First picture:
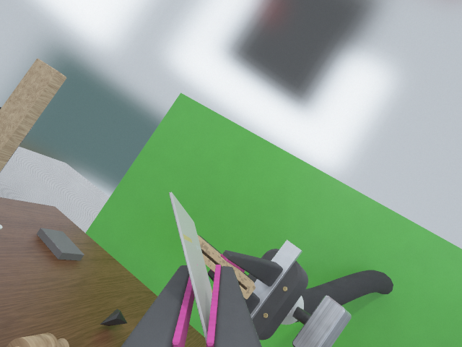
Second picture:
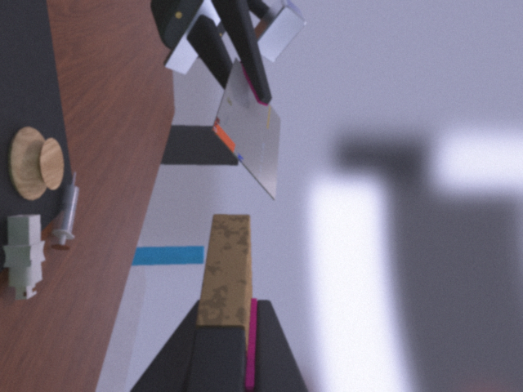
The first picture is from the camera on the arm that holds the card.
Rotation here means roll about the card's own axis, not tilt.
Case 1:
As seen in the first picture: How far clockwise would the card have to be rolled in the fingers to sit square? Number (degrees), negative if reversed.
18
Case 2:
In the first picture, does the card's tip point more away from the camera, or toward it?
away
